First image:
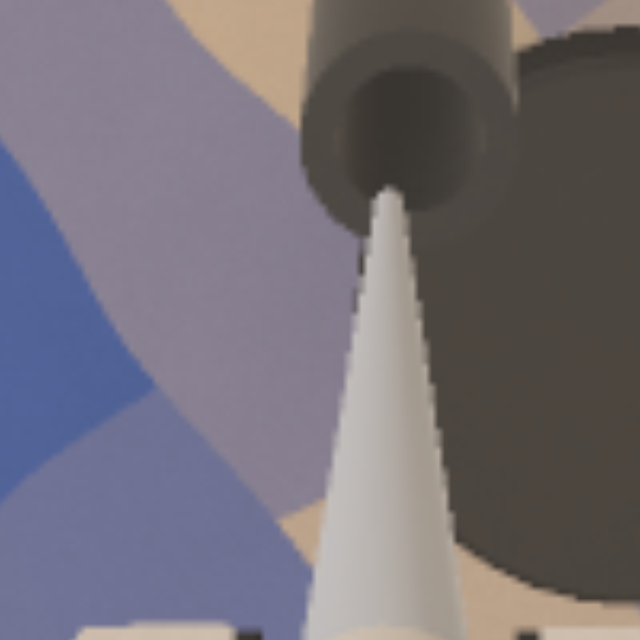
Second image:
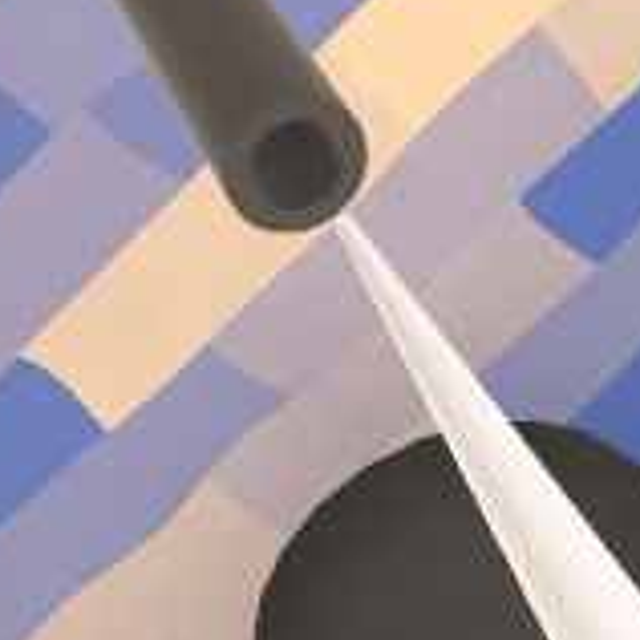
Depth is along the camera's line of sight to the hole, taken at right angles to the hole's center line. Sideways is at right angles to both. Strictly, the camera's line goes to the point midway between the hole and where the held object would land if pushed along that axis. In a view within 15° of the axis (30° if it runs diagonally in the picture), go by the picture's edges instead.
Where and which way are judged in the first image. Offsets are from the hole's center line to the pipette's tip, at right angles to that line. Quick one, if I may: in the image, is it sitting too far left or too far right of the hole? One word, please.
left
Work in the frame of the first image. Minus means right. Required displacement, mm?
-1 mm
